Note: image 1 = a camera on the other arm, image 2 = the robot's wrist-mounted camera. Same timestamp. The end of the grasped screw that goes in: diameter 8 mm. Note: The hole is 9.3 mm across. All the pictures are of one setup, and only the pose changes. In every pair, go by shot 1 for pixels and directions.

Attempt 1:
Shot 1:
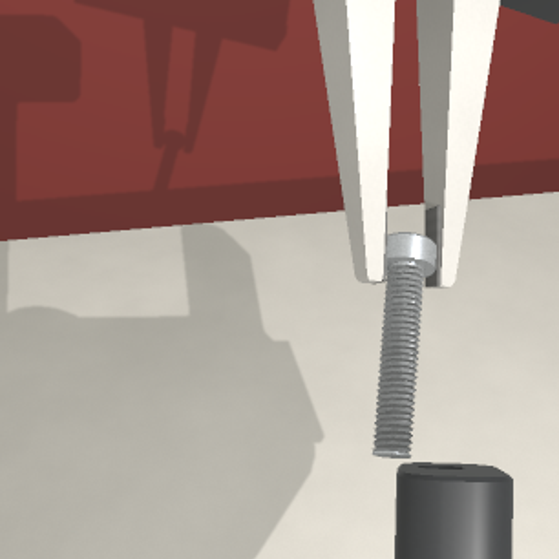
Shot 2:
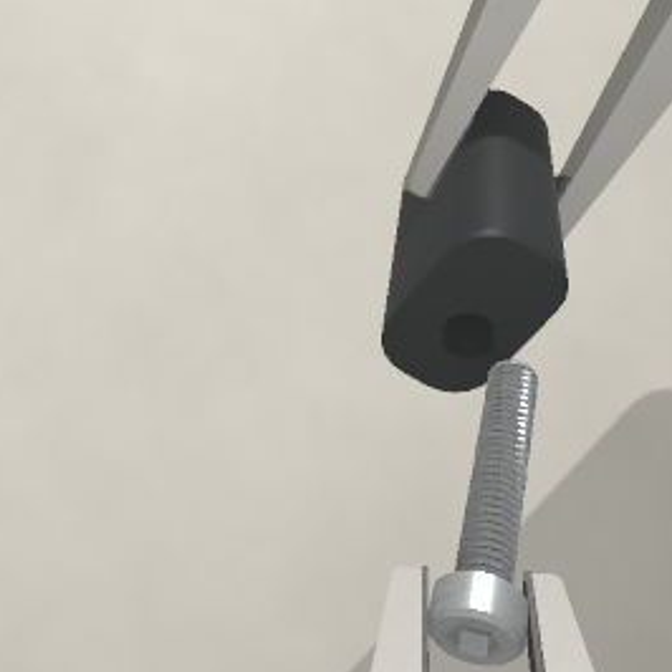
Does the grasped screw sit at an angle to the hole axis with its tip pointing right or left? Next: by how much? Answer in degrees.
left, 2.5°

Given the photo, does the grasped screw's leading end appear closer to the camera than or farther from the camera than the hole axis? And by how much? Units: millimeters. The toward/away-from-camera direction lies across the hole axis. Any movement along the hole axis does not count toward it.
farther, 1 mm
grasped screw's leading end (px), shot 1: (391, 456)
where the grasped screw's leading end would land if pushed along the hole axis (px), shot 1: (391, 465)

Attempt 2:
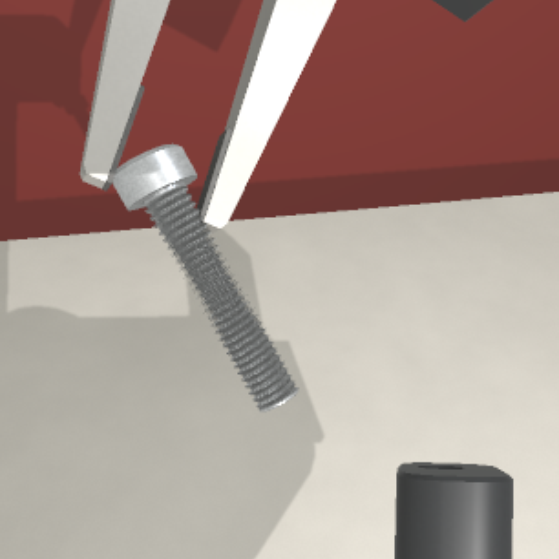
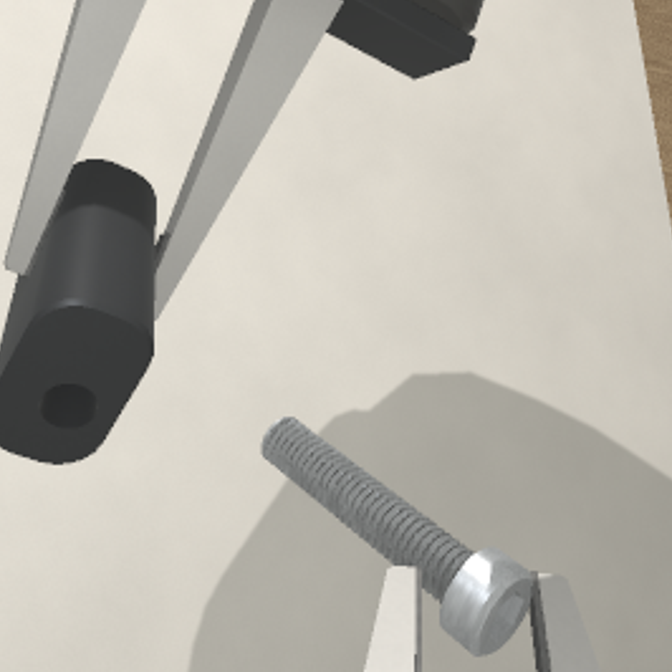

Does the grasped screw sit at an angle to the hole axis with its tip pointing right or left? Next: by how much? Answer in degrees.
right, 28.7°

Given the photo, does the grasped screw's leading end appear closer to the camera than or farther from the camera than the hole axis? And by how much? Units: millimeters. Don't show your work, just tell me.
closer, 15 mm
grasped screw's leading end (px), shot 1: (279, 401)
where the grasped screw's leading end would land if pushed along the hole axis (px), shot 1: (276, 469)

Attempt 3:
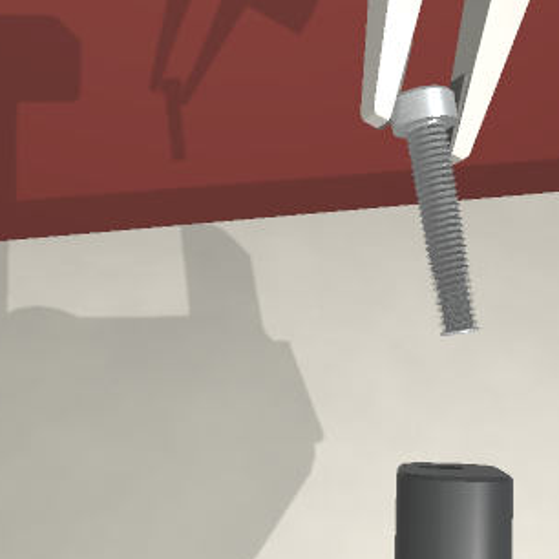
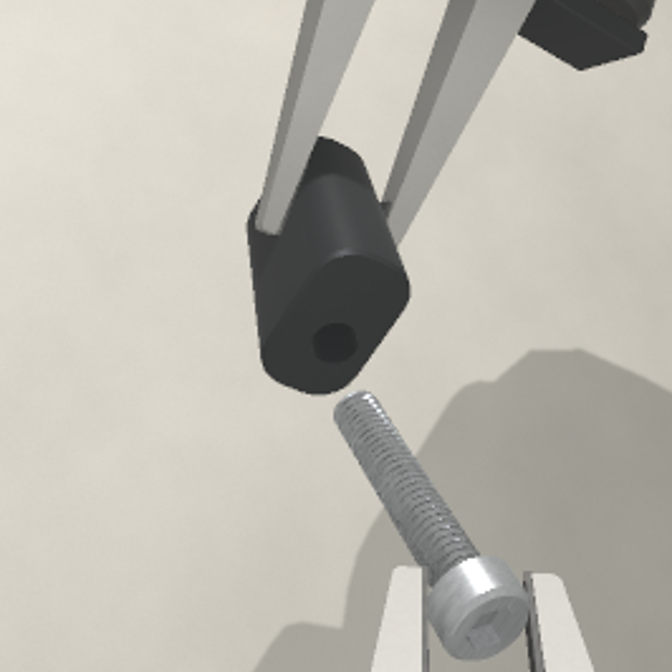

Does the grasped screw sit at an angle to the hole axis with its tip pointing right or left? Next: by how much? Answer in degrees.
right, 10.5°

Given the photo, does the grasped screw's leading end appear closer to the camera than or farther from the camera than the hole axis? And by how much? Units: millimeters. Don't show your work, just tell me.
closer, 4 mm
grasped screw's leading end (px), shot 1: (460, 333)
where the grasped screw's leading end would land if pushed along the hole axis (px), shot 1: (457, 469)

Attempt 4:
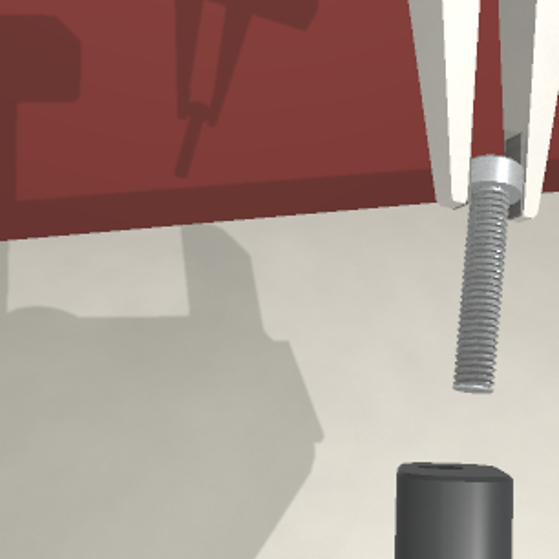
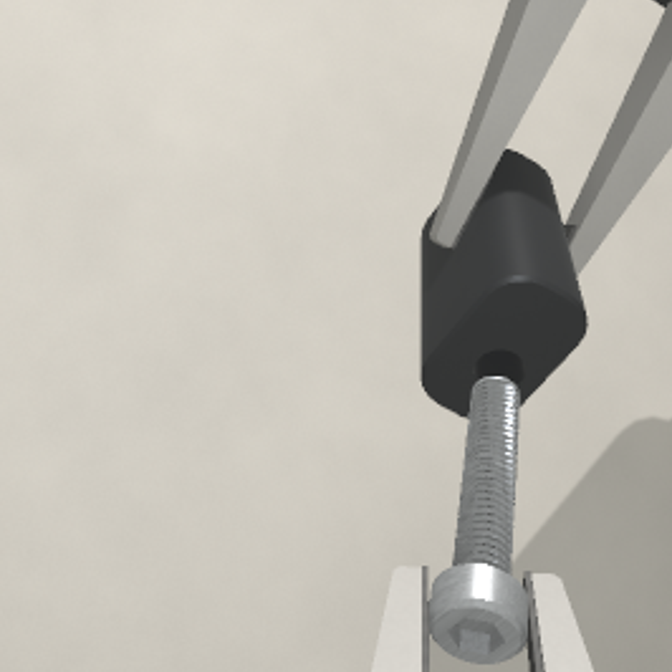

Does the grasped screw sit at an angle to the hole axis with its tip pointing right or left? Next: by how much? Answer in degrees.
left, 4.2°

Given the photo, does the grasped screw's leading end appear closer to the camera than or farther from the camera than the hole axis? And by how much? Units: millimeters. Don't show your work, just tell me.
closer, 4 mm
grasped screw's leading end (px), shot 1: (472, 390)
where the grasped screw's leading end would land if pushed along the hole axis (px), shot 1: (471, 470)

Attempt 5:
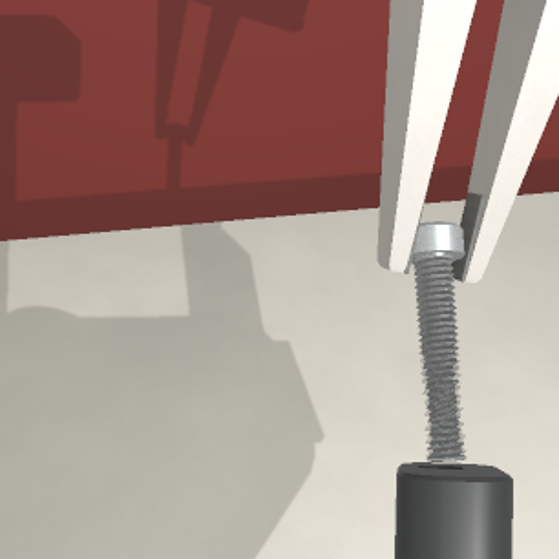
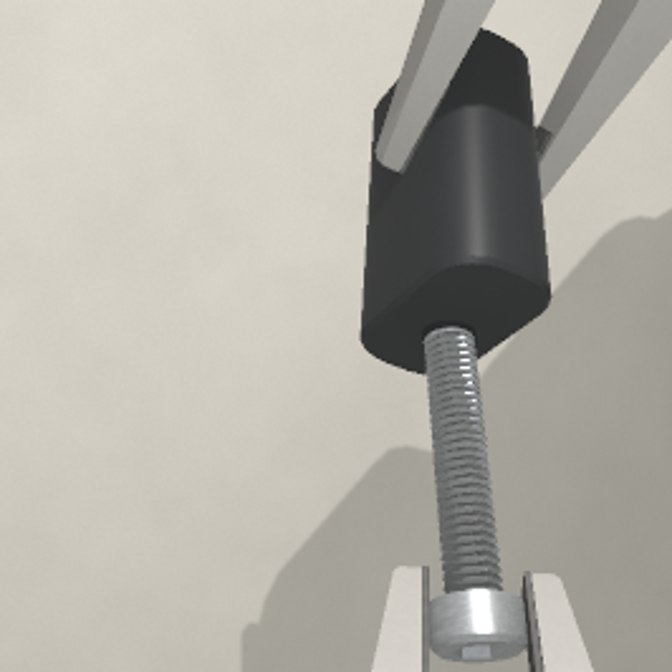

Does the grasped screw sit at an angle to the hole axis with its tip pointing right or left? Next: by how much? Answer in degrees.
right, 4.9°

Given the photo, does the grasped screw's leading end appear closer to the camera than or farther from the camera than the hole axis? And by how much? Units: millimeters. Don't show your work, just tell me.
closer, 1 mm
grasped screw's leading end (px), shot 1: (446, 460)
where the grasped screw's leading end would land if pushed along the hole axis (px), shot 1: (446, 467)

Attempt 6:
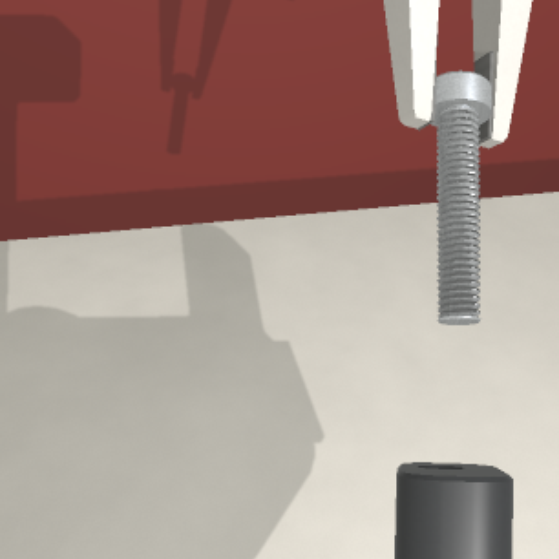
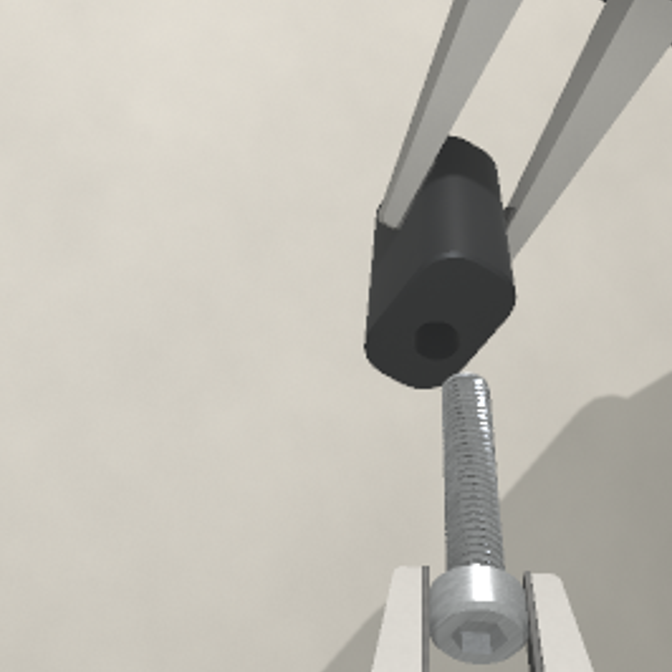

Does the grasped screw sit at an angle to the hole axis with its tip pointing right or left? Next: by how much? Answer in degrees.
right, 1.2°

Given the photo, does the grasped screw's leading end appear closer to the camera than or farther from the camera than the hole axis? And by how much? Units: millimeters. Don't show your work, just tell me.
closer, 11 mm
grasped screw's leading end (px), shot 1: (459, 322)
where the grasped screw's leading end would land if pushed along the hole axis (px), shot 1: (456, 472)
